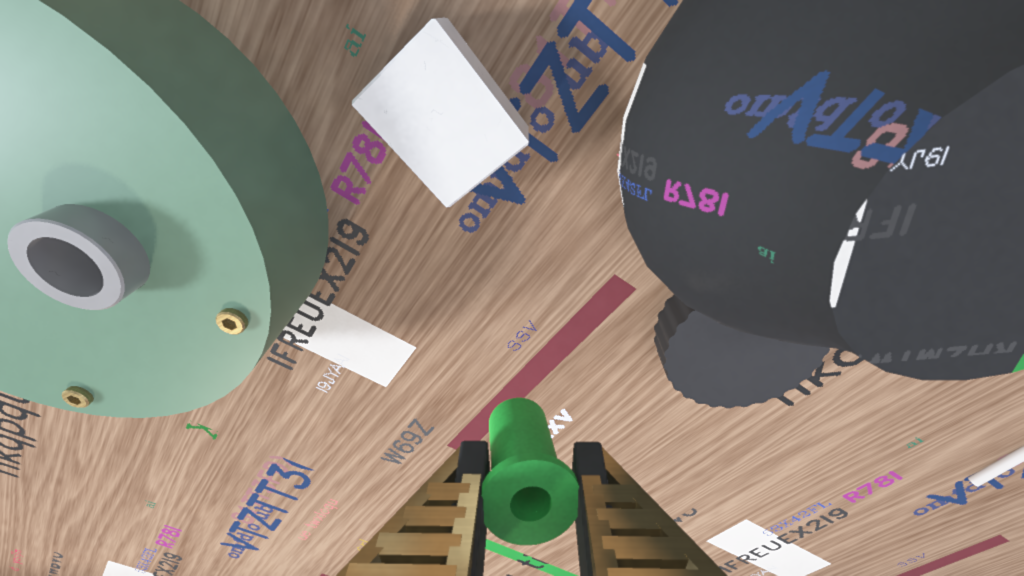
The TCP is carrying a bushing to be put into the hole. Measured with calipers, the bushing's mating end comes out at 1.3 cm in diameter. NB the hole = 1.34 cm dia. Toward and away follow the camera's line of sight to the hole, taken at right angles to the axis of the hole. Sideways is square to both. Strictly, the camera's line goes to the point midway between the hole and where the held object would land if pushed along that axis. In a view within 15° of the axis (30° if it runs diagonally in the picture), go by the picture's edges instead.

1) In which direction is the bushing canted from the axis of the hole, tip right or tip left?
right
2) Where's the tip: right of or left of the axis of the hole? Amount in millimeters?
92.2 mm right
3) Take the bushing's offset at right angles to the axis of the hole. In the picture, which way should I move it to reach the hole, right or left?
left
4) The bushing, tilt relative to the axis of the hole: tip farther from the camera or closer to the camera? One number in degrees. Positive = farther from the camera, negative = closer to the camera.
18
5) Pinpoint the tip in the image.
(517, 423)
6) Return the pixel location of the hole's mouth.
(65, 268)
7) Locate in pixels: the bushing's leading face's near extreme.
(535, 402)
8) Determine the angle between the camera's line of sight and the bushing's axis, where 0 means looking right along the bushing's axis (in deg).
33
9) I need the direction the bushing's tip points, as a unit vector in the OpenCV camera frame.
[-0.08, -0.26, 0.96]
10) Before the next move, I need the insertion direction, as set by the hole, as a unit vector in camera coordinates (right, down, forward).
[0.03, -0.54, 0.84]
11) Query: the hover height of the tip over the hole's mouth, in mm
4.3
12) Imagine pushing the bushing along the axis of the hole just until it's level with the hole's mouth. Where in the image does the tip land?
(518, 408)
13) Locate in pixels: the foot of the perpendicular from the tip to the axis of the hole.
(45, 279)
